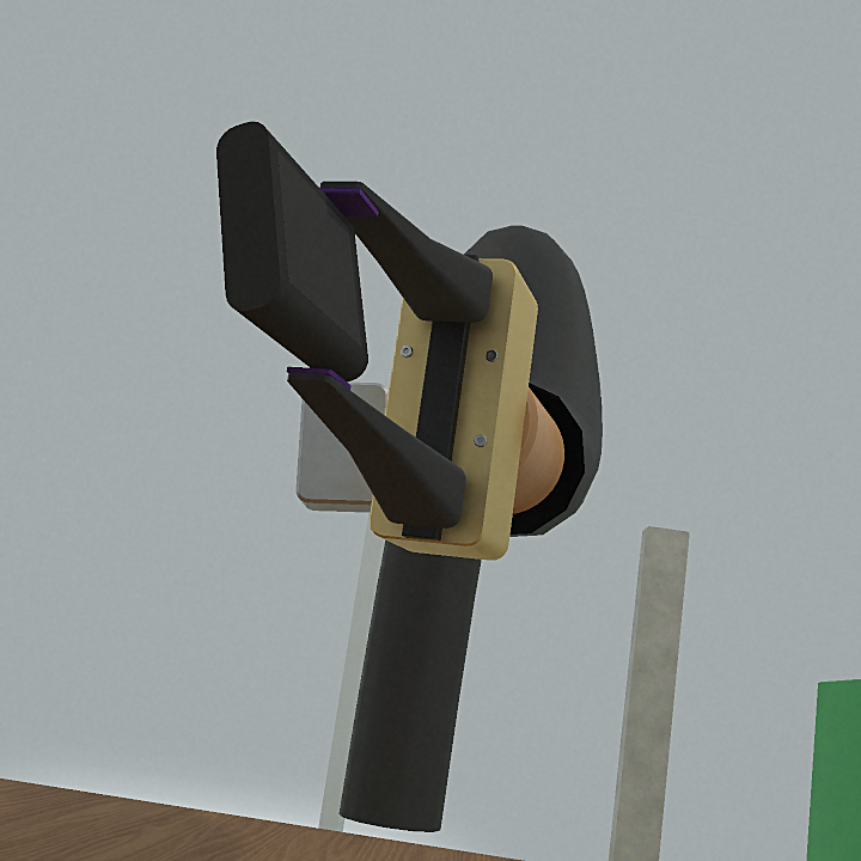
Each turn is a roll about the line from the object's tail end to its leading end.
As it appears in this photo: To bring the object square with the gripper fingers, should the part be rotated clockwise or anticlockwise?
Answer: Clockwise

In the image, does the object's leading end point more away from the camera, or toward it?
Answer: Toward
